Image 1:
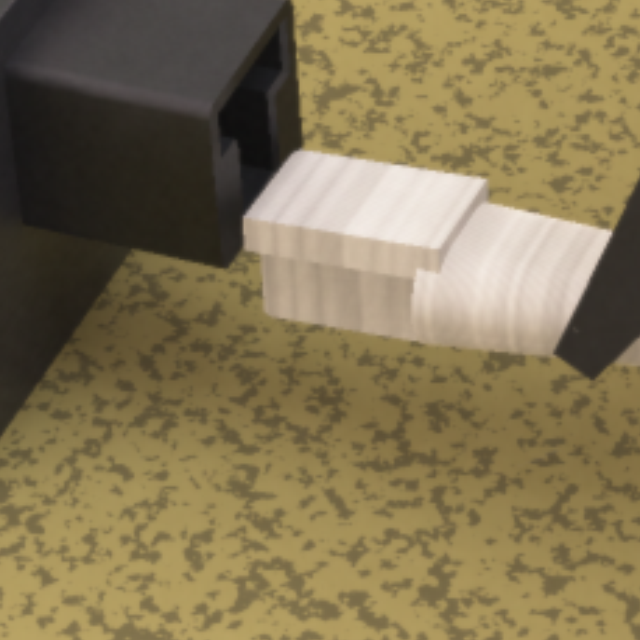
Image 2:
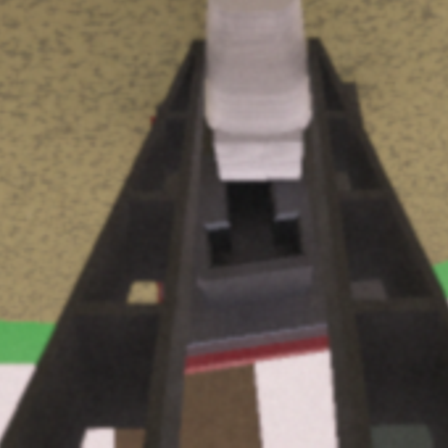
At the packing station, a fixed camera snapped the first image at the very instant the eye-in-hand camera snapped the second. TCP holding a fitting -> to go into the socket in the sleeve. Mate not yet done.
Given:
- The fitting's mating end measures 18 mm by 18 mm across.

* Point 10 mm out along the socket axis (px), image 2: [251, 195]
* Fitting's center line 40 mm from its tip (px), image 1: [562, 289]

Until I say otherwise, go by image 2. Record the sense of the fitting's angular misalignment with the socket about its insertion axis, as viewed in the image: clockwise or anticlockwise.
clockwise
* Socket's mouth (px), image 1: [257, 133]

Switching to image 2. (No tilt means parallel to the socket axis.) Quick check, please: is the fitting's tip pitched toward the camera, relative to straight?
No

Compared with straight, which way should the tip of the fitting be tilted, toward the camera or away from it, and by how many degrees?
Toward the camera, 2°
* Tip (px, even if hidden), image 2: [260, 139]
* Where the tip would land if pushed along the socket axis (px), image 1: [253, 237]
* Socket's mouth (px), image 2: [251, 209]

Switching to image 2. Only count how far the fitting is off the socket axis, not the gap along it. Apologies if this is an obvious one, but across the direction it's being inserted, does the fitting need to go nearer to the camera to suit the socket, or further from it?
nearer

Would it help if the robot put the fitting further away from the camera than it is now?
No
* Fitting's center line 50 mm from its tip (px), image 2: [256, 56]
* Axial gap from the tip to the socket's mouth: 3 mm
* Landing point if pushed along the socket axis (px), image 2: [260, 143]
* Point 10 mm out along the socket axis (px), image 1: [329, 148]
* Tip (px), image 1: [271, 241]
